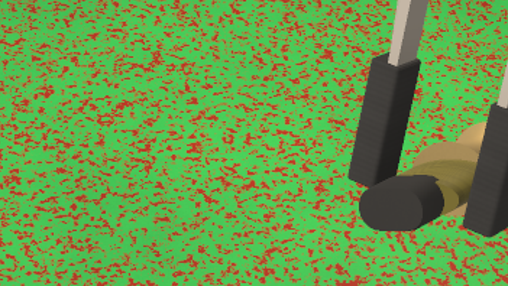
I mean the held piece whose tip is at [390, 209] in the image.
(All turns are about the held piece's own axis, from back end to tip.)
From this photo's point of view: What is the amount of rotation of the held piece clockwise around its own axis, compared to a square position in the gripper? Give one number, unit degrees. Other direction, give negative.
-22
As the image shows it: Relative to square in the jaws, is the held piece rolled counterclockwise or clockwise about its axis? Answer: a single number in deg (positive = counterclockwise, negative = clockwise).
22
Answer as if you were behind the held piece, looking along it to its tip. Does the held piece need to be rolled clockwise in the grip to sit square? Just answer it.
no
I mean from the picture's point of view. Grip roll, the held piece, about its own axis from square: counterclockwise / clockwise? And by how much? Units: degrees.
counterclockwise, 22°
